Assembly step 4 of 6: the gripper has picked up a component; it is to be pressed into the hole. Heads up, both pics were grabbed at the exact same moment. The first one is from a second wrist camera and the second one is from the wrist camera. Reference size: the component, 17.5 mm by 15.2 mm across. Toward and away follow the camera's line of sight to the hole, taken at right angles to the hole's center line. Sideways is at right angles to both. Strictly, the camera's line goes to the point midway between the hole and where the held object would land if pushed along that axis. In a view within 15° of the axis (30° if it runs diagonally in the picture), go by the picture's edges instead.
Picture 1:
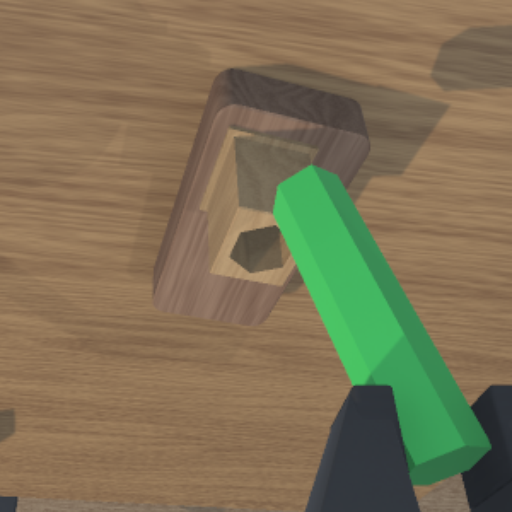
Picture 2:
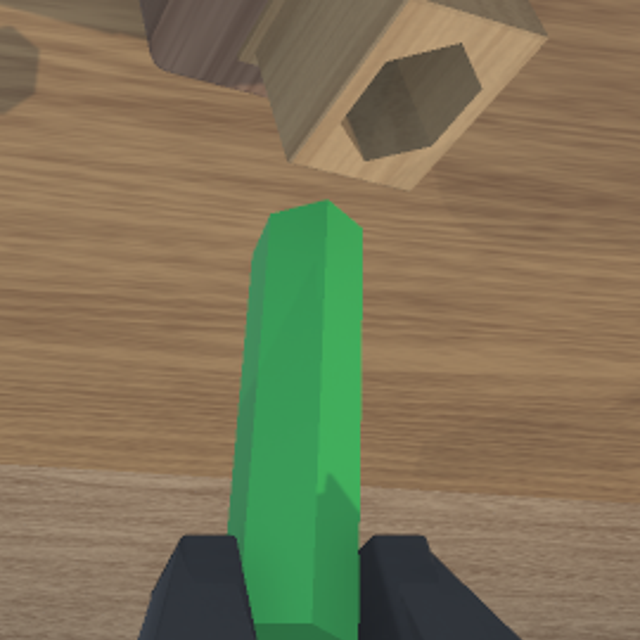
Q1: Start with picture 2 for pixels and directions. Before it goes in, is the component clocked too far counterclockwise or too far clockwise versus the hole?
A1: counterclockwise
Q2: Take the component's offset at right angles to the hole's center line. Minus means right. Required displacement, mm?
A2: -19.3 mm
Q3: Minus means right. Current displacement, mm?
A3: 19.3 mm
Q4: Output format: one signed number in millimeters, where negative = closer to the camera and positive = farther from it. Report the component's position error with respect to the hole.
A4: 13.5
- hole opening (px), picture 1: (262, 250)
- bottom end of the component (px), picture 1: (304, 194)
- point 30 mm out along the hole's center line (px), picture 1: (270, 335)
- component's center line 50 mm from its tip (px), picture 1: (386, 354)
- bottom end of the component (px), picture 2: (305, 241)
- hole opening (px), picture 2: (409, 106)
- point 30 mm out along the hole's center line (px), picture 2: (469, 251)
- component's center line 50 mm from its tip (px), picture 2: (293, 483)
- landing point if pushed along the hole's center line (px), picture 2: (301, 227)
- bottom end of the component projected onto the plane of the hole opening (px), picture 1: (302, 185)
